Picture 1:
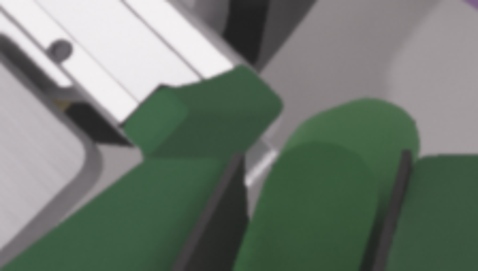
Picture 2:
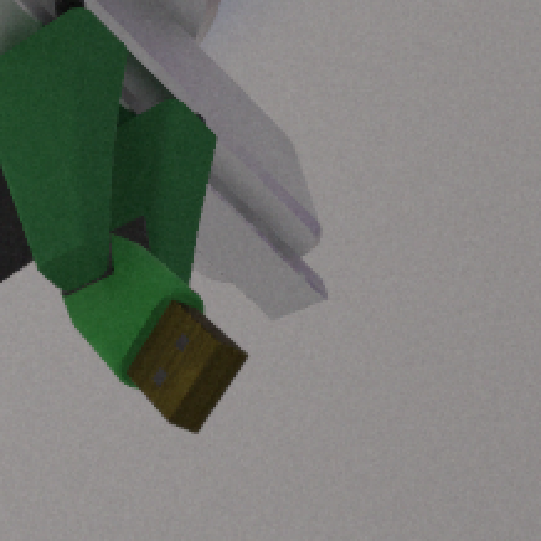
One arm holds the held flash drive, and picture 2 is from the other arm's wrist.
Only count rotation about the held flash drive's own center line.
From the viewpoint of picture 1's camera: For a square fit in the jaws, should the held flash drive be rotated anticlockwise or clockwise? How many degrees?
anticlockwise, 17°
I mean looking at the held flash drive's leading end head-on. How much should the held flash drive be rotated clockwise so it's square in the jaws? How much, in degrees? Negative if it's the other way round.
+17
